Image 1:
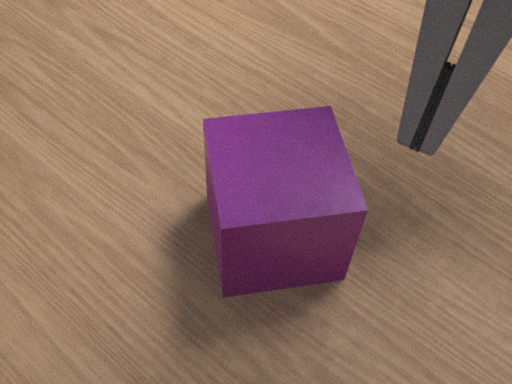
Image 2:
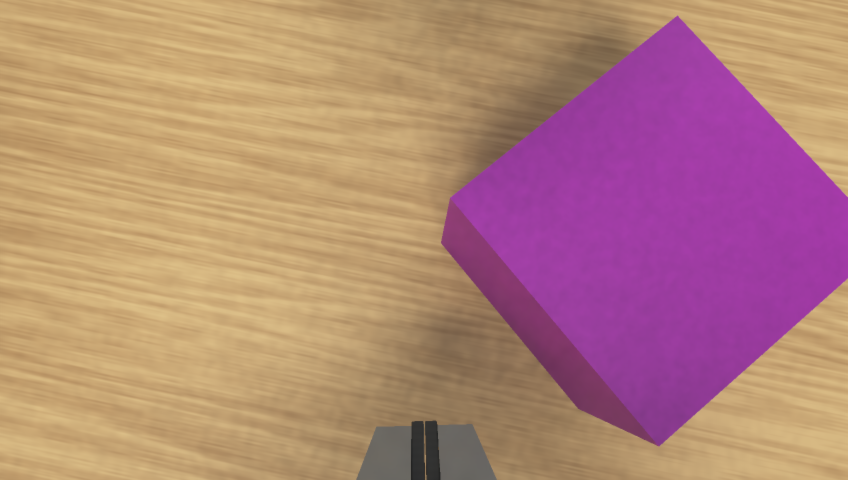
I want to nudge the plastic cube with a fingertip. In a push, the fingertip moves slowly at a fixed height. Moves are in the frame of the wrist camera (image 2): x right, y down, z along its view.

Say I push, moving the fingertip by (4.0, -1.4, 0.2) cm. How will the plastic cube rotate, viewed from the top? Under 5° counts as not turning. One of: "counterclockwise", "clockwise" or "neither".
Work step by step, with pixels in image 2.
The push goes from (425, 459) to (655, 372).
In image 2, it goes mostly right.
The center of mass is at (620, 242). Projected to the push's height, it's at (656, 225).
The push's line passes below the center of mass.
Pushing right, below the center of mass, turns it counterclockwise.
Answer: counterclockwise
